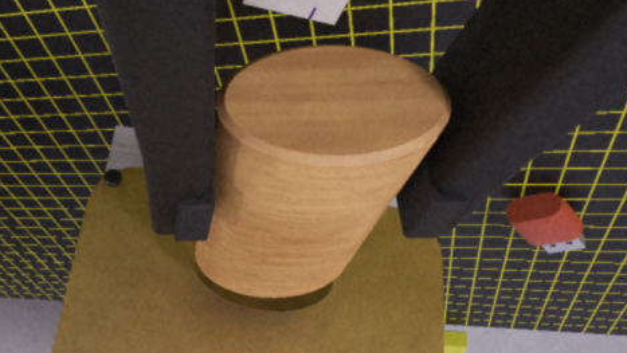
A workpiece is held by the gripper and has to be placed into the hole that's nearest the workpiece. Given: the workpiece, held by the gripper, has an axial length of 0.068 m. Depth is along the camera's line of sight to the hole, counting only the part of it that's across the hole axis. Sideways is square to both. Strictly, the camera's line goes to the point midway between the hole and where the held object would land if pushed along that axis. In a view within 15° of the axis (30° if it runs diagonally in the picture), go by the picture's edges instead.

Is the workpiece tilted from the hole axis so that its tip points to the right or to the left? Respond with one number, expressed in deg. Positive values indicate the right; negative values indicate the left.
0
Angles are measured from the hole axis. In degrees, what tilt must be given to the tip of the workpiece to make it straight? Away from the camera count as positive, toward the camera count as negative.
-3°
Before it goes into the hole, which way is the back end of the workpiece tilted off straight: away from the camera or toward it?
The back end is tilted 3° toward the camera.
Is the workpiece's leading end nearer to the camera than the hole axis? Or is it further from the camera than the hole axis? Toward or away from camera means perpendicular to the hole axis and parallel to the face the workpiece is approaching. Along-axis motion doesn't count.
Nearer
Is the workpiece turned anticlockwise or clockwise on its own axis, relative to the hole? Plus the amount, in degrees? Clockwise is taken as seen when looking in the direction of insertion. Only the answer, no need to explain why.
11° anticlockwise
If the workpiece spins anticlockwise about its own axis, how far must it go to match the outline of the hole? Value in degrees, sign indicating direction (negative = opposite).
-11
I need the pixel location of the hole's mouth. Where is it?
(262, 268)
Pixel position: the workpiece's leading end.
(270, 254)
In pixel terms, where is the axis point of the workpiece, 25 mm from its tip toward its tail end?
(287, 212)
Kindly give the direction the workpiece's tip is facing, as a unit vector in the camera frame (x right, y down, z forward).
[0.03, 0.43, 0.90]
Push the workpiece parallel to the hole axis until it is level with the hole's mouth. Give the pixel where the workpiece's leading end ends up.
(261, 274)
